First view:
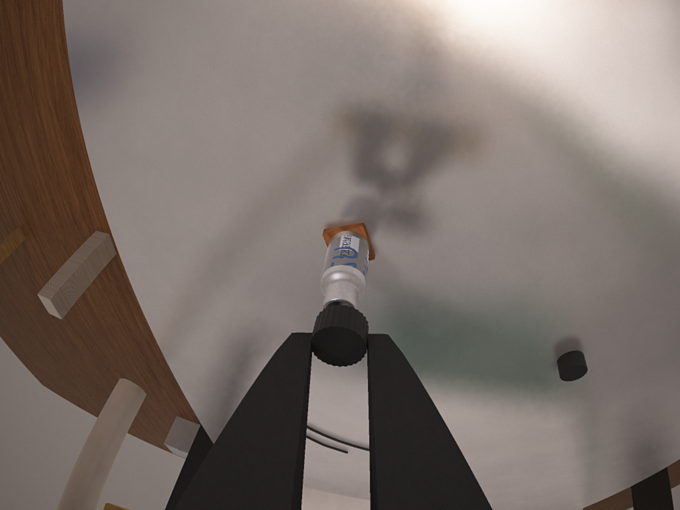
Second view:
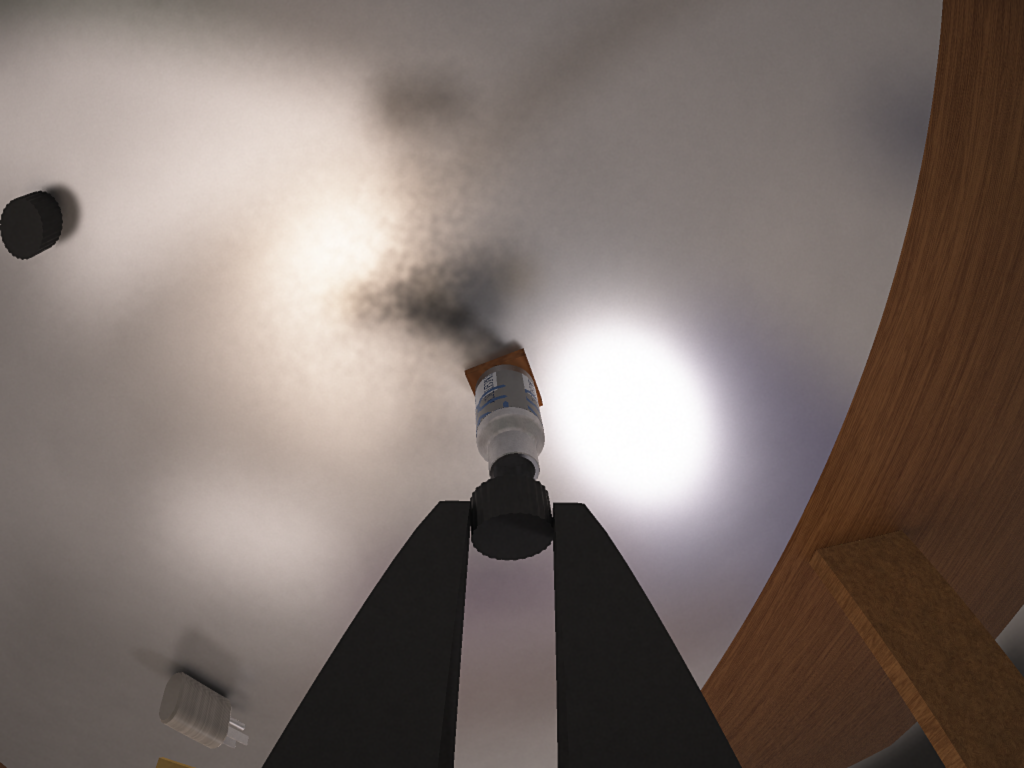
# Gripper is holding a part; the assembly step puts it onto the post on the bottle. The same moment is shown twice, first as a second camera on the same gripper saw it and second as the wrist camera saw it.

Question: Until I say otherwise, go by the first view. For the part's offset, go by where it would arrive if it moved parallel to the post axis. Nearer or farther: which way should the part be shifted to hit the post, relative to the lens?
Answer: Farther
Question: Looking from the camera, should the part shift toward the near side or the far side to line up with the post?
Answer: Far side
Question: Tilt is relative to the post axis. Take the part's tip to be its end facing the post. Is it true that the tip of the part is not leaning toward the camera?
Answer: Yes
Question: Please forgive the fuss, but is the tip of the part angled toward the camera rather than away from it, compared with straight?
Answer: No
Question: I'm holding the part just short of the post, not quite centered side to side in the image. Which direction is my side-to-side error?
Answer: Rightward.
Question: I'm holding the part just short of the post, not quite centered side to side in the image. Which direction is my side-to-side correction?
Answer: Leftward.
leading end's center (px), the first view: [341, 325]
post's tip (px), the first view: [339, 311]
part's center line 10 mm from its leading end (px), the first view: [338, 343]
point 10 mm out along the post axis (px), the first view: [336, 330]
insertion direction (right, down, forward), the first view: [0.11, -0.61, 0.78]
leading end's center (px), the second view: [509, 500]
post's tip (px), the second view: [514, 472]
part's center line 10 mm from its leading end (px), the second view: [512, 531]
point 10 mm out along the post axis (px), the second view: [517, 497]
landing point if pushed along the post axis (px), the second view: [507, 477]
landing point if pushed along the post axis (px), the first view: [344, 308]
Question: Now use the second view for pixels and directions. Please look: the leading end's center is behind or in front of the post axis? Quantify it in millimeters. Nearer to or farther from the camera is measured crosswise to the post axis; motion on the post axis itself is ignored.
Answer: behind, 1.6 mm
